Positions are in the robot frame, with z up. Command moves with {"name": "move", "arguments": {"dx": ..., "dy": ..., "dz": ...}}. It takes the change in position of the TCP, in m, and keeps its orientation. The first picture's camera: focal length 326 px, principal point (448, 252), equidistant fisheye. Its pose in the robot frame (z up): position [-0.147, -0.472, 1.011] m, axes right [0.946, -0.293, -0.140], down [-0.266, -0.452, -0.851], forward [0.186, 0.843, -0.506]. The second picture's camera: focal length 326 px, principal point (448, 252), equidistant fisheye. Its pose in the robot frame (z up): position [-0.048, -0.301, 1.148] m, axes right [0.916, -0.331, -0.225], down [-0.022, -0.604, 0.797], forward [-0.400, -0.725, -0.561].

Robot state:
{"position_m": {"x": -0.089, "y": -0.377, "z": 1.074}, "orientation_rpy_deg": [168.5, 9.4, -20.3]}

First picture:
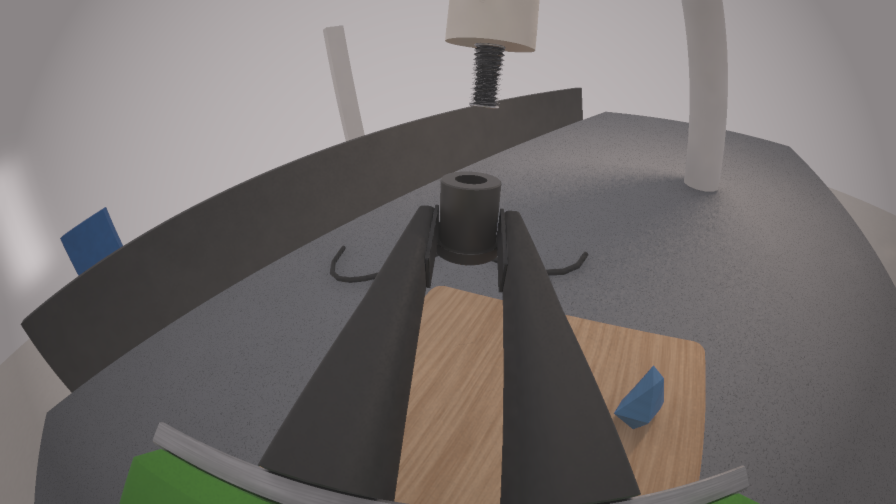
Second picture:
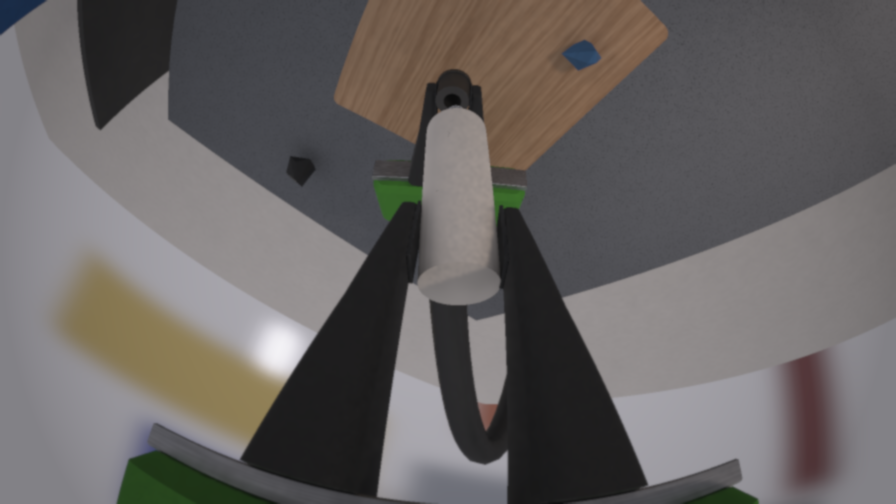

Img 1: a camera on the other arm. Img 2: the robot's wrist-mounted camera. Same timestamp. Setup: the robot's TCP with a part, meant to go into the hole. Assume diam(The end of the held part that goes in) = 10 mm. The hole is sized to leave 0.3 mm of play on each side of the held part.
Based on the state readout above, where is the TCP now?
{"x": -0.089, "y": -0.377, "z": 1.074}
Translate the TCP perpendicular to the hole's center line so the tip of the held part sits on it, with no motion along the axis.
{"name": "move", "arguments": {"dx": -0.004, "dy": -0.003, "dz": 0.001}}
